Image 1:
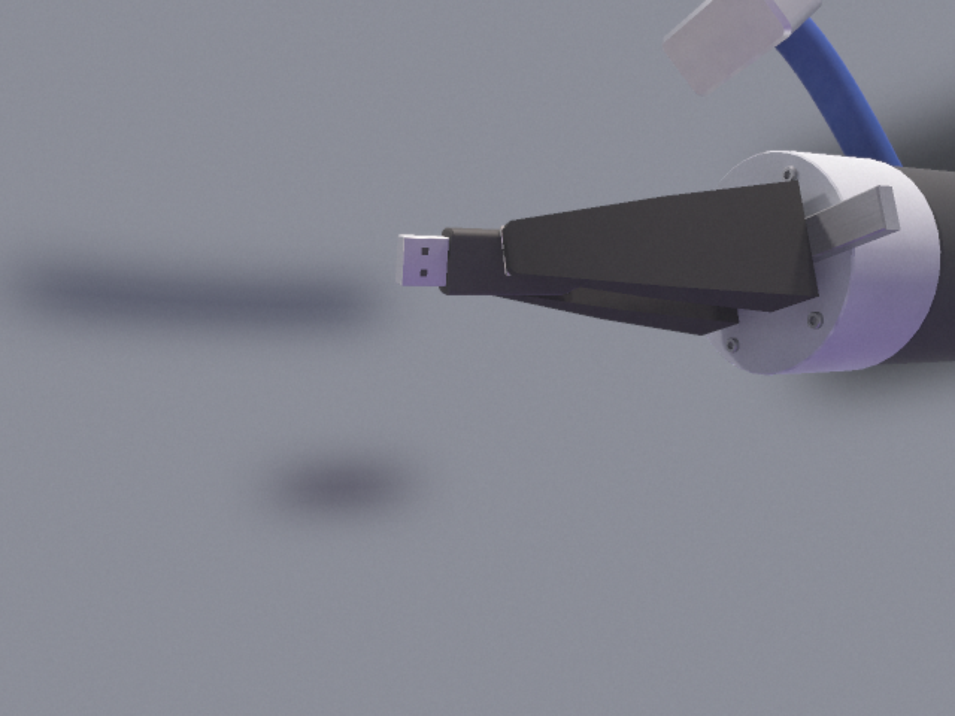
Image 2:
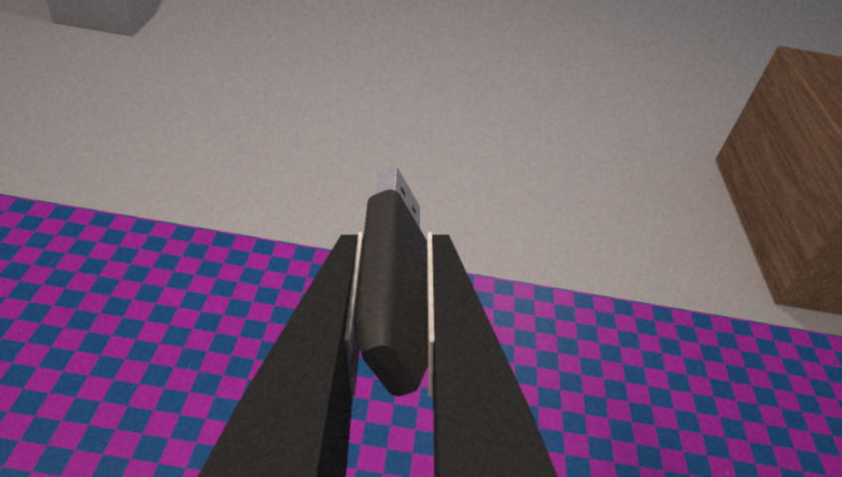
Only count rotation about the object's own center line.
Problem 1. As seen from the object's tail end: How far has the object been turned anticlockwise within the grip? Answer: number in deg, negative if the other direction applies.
+25
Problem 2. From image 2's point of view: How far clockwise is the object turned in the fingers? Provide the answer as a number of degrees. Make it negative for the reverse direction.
-25
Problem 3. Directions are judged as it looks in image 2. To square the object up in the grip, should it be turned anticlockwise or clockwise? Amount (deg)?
25° clockwise
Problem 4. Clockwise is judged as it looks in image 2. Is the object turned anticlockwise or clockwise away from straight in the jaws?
anticlockwise
